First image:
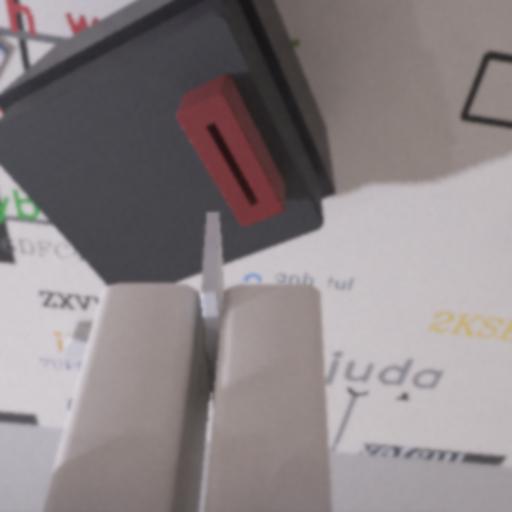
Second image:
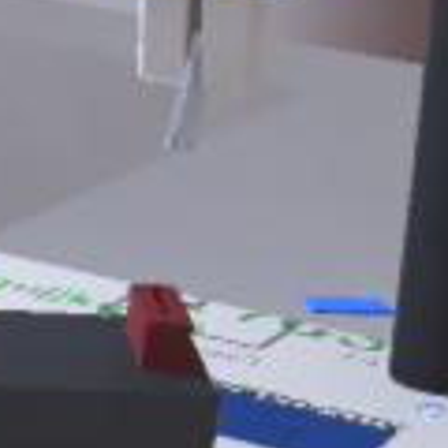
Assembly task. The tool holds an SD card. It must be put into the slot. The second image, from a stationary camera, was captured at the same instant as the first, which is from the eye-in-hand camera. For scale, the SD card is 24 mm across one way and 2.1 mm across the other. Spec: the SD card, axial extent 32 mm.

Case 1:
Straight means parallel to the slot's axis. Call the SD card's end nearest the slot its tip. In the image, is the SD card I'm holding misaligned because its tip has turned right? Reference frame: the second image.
No
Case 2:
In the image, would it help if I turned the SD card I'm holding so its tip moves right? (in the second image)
Yes
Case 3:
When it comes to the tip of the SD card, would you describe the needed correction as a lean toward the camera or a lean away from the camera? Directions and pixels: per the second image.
Away
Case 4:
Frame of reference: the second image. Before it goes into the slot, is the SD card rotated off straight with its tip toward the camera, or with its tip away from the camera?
It's rotated with its tip toward the camera.
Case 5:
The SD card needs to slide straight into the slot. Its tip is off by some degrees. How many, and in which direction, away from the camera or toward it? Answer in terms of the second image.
11 degrees, toward the camera.
